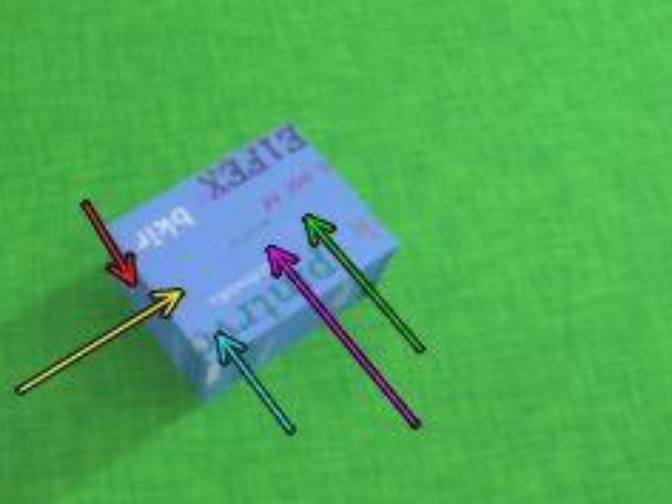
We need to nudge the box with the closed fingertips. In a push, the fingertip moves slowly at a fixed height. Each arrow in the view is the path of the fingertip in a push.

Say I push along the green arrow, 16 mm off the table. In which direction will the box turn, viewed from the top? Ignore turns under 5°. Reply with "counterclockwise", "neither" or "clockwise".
counterclockwise
